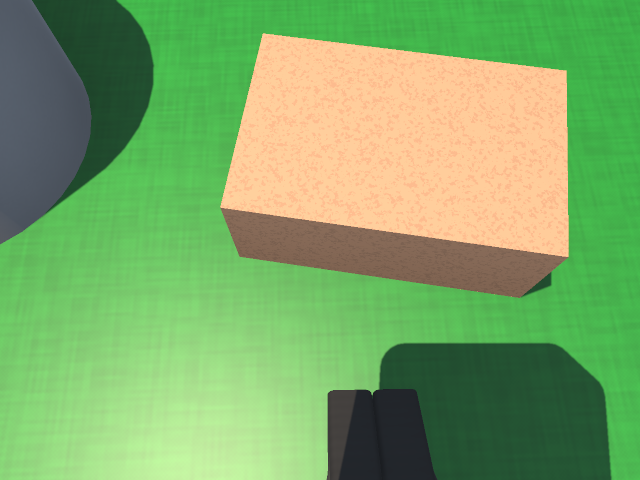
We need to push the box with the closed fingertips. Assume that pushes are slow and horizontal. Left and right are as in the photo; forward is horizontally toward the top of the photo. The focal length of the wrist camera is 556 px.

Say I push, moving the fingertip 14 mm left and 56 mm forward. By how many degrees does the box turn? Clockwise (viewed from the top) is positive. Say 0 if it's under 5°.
24

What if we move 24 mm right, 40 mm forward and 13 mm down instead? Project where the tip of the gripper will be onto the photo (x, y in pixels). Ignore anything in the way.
(457, 262)

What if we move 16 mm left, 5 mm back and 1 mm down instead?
(289, 458)
